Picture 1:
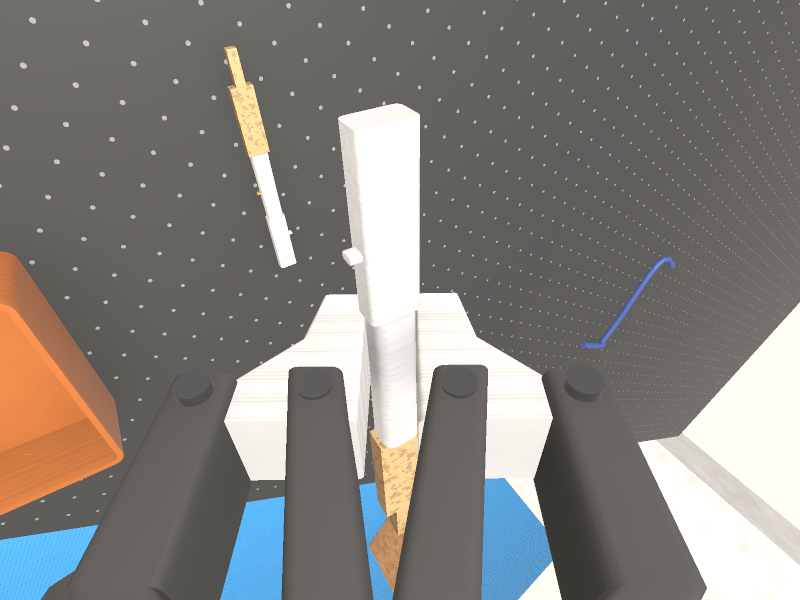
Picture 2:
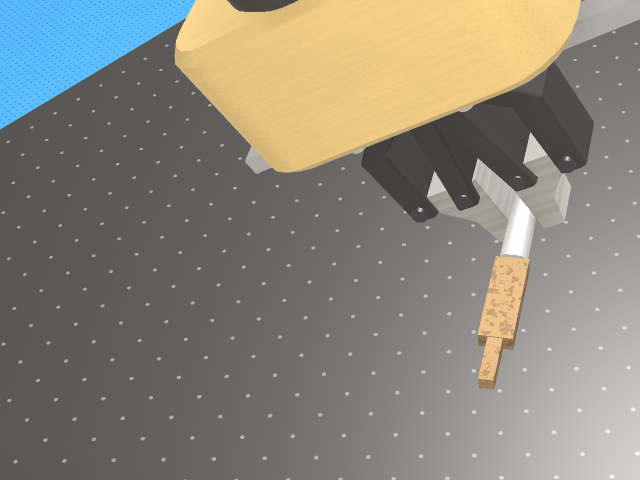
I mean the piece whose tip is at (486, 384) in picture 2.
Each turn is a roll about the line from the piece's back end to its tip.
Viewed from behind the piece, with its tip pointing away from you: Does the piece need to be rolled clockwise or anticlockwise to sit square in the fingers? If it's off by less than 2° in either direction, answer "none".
clockwise
